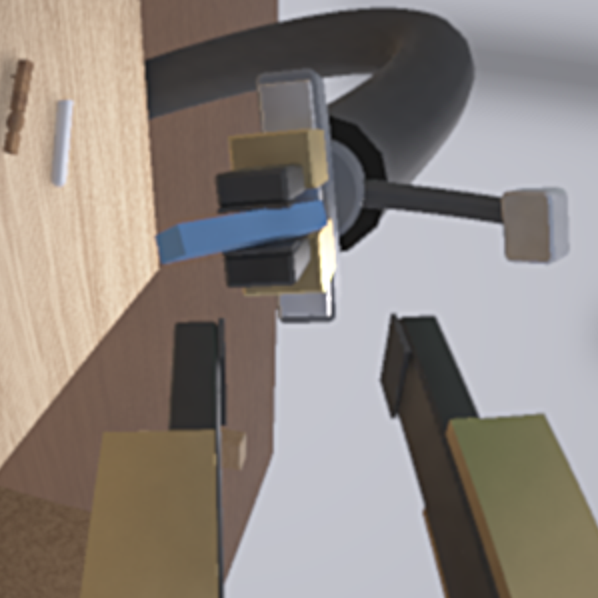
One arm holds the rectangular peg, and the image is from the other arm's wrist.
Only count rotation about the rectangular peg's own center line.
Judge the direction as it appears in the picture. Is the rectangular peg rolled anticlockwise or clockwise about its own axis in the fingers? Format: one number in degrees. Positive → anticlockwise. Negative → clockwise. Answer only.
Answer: 16
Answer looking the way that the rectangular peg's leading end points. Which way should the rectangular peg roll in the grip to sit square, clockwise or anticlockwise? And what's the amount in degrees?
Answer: 16° anticlockwise
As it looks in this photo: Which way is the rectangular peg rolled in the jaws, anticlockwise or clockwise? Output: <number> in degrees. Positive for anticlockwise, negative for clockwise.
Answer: 16
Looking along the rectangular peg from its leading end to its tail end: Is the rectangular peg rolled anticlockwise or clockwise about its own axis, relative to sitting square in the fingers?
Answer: Anticlockwise
